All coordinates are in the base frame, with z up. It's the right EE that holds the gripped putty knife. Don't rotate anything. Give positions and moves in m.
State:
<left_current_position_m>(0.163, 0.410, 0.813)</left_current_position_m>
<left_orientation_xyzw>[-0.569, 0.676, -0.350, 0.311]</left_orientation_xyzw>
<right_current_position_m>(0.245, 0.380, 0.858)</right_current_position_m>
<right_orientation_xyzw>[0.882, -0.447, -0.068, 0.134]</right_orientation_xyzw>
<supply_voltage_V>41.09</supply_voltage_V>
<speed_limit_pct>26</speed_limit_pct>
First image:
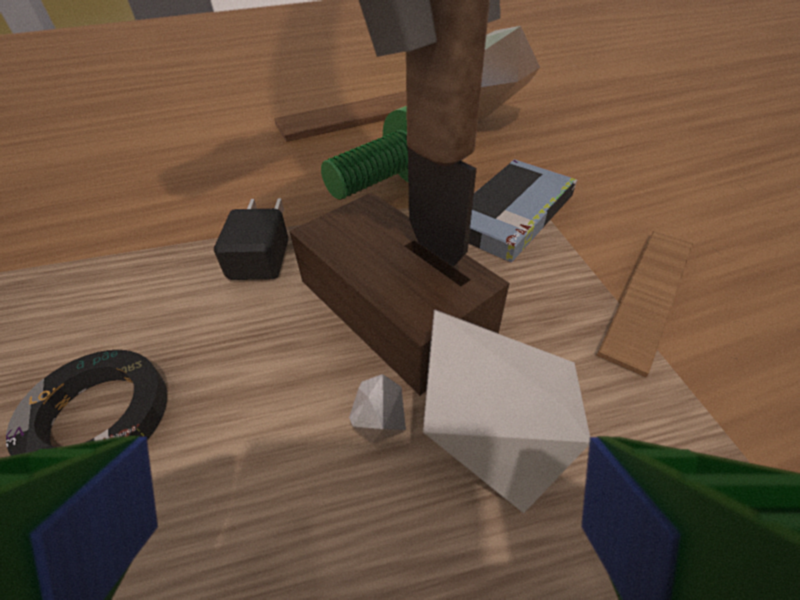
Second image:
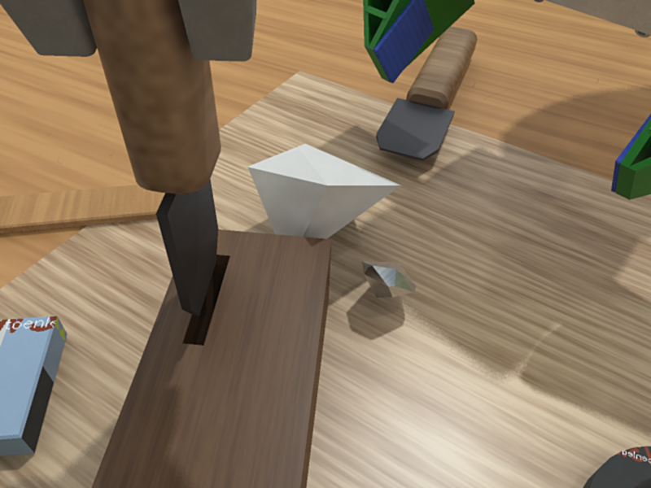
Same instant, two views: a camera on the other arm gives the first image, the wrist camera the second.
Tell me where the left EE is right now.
(0.163, 0.410, 0.813)
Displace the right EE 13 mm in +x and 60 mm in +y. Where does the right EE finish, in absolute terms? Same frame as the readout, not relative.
(0.258, 0.440, 0.858)
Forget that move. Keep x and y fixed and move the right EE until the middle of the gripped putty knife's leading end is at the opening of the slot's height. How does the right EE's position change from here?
(0.000, 0.000, -0.004)
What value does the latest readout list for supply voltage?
41.09 V
